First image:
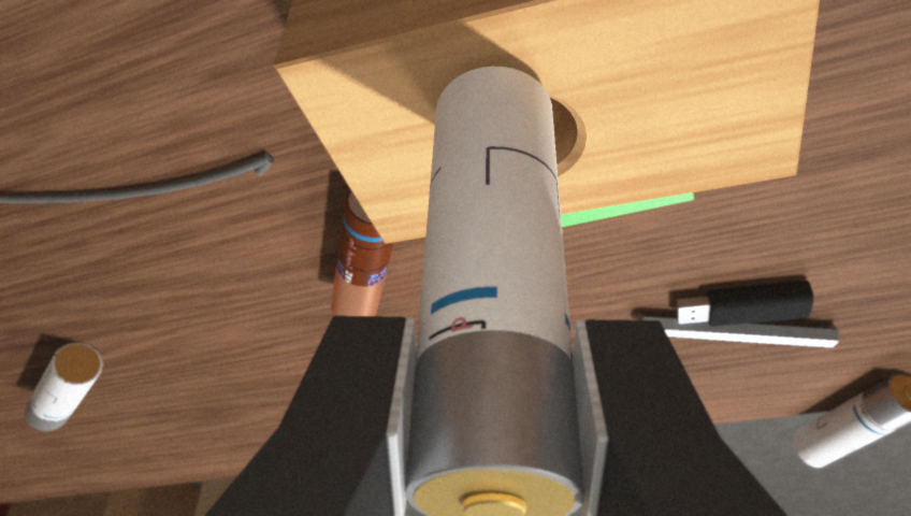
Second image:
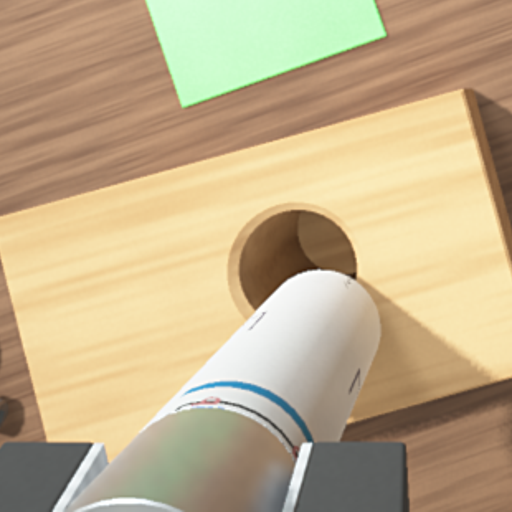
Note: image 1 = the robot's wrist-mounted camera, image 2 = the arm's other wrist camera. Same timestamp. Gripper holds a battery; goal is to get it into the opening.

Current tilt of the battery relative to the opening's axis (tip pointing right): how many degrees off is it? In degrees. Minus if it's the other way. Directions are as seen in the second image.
0

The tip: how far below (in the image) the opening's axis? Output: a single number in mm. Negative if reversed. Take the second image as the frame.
+9

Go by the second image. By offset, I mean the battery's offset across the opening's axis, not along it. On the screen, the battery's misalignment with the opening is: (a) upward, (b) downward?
(b) downward

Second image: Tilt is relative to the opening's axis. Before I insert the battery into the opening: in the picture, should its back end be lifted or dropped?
Lifted

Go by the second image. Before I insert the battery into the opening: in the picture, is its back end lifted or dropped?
Dropped
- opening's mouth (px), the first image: (521, 142)
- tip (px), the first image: (493, 113)
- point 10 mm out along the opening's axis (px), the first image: (522, 180)
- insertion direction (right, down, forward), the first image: [0.03, -0.80, 0.60]
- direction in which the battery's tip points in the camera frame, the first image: [0.03, -0.78, 0.62]
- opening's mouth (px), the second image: (295, 271)
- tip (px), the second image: (322, 328)
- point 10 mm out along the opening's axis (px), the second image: (279, 286)
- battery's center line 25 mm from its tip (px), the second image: (281, 390)
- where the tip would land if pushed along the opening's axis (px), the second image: (325, 324)
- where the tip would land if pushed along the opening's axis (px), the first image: (493, 104)

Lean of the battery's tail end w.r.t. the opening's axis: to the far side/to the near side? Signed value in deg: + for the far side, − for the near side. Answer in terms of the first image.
-2

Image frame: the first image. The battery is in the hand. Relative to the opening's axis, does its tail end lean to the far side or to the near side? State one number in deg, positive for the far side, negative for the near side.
-2
